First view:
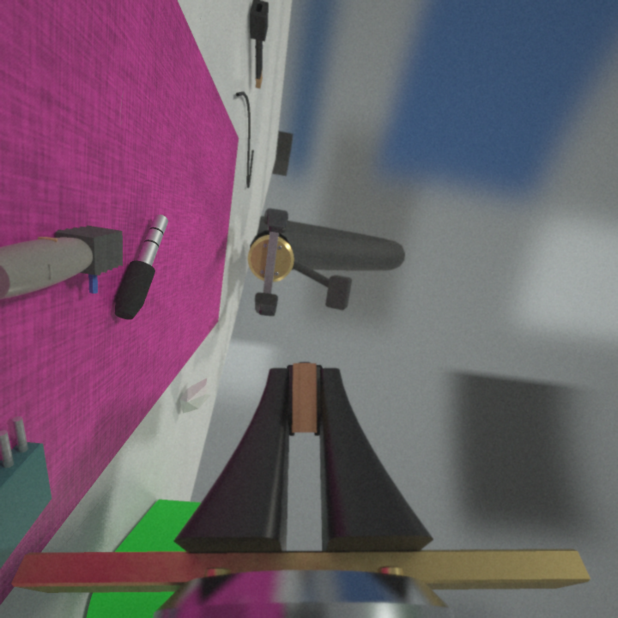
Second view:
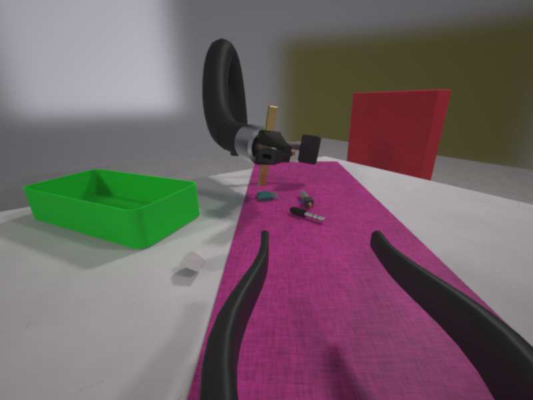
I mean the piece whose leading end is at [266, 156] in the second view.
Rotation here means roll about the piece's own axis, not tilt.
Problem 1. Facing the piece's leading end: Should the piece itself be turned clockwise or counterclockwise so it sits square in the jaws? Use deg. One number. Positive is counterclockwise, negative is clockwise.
0.0

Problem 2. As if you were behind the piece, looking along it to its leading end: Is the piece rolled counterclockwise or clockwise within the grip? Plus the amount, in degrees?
0.0 deg
